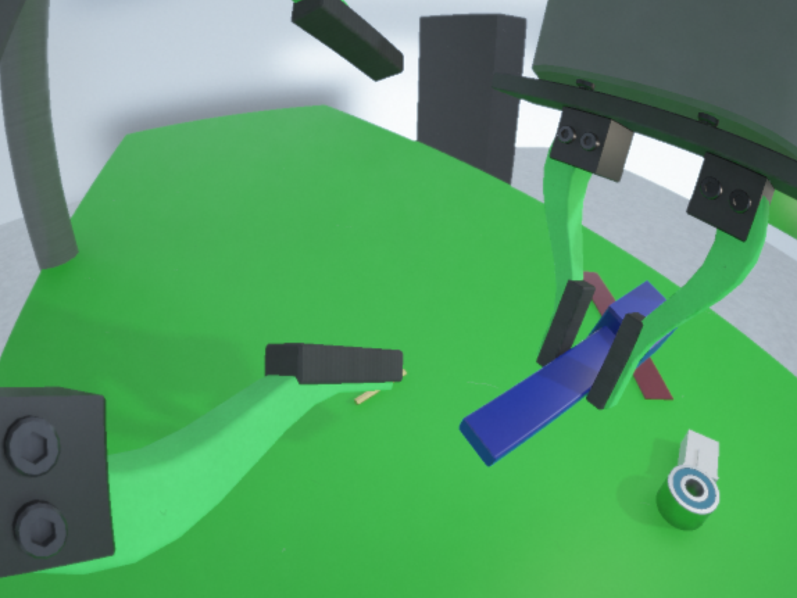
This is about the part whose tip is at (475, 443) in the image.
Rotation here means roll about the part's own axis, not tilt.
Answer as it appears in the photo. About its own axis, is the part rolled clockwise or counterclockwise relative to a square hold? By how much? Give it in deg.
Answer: Clockwise, 18.3°
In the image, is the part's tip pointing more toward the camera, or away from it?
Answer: Toward
